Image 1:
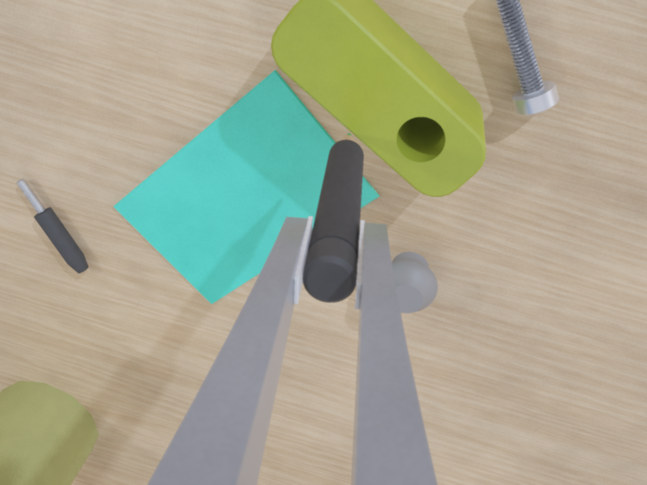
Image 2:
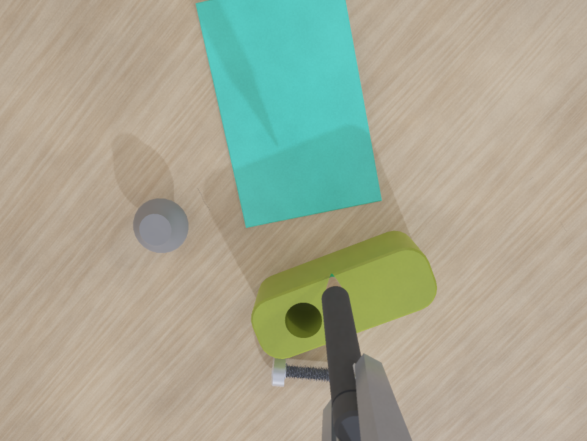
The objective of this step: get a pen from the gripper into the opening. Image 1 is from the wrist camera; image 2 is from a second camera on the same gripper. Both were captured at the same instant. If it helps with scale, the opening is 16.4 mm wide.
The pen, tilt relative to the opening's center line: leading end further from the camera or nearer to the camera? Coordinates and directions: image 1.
further
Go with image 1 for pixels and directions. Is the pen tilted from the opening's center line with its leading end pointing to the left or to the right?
left
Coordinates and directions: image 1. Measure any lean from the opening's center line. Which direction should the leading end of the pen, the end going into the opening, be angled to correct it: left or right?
right
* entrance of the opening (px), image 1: (420, 139)
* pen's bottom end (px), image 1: (349, 134)
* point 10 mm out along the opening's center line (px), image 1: (419, 151)
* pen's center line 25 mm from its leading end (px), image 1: (346, 158)
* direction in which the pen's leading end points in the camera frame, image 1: [0.08, -0.45, 0.89]
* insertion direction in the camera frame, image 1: [0.19, -0.51, 0.84]
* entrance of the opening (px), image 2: (303, 320)
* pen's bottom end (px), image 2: (331, 274)
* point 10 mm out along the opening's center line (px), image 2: (303, 328)
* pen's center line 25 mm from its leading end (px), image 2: (335, 300)
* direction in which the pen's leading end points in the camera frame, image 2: [0.00, -0.31, 0.95]
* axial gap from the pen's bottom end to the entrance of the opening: 1 mm
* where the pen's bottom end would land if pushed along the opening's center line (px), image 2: (331, 274)
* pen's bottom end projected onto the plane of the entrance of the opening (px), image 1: (349, 133)
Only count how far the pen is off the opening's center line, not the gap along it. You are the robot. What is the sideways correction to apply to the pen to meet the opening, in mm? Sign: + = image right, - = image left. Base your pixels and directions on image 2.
-13 mm
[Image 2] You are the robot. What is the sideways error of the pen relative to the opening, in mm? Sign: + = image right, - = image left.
+13 mm
